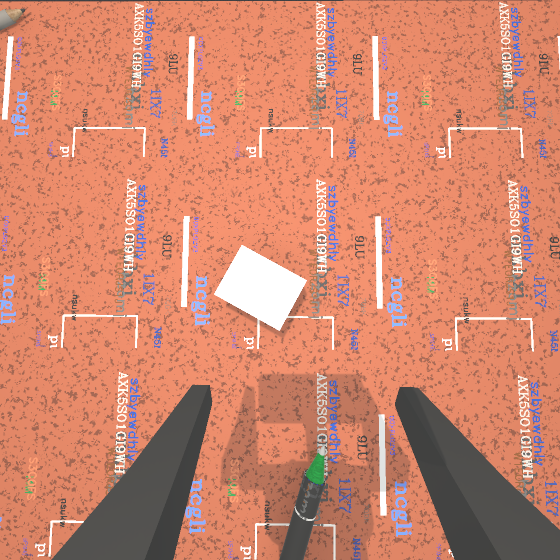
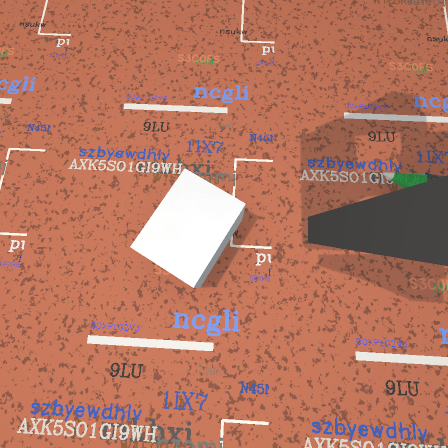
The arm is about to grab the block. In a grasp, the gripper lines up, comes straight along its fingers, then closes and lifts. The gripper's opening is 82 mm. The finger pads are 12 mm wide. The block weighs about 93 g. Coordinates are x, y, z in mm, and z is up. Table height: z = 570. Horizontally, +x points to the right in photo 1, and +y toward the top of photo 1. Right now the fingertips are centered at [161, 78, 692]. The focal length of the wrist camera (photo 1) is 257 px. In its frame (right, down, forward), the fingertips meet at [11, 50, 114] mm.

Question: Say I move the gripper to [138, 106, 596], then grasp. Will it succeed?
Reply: No

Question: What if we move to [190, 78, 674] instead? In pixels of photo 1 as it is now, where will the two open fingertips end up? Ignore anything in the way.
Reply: [277, 379] and [437, 380]

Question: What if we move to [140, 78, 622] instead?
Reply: [207, 355] and [322, 357]

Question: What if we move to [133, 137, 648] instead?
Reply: [187, 269] and [317, 270]

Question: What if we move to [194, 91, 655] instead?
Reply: [283, 346] and [423, 348]

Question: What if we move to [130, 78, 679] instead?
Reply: [155, 382] and [321, 384]

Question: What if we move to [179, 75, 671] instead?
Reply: [256, 383] and [413, 385]

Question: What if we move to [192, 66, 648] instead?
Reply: [280, 384] and [415, 386]

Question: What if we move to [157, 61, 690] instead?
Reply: [202, 430] and [387, 432]
